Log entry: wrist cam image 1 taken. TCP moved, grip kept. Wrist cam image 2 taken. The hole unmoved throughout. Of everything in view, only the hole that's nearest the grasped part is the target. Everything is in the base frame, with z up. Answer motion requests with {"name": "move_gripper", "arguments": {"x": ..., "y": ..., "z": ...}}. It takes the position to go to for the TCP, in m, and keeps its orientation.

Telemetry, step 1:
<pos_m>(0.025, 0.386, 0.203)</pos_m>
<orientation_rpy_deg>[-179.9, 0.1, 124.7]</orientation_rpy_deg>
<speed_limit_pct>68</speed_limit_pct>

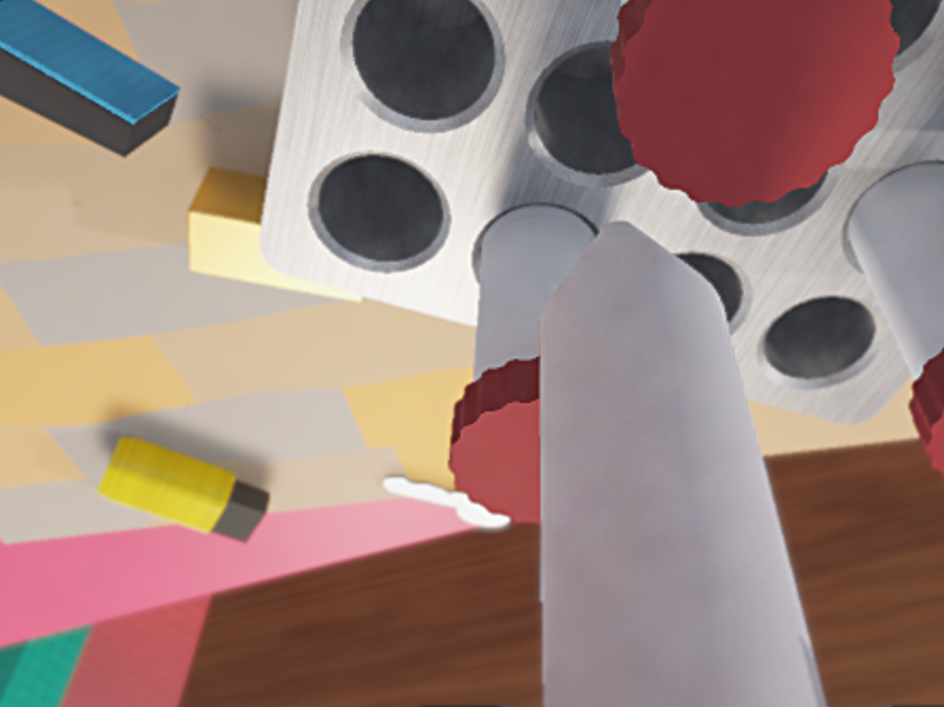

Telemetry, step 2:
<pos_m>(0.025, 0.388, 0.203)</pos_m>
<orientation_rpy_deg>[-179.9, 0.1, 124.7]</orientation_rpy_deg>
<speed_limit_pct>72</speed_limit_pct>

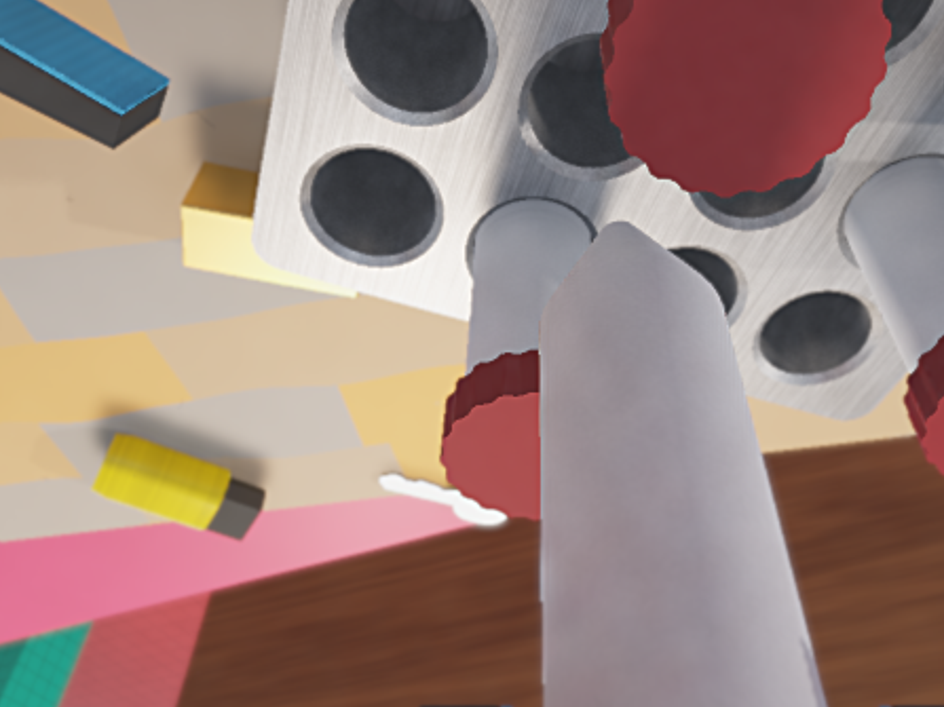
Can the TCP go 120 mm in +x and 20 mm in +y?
{"name": "move_gripper", "arguments": {"x": 0.145, "y": 0.408, "z": 0.203}}
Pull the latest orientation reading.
[-179.9, 0.1, 124.7]
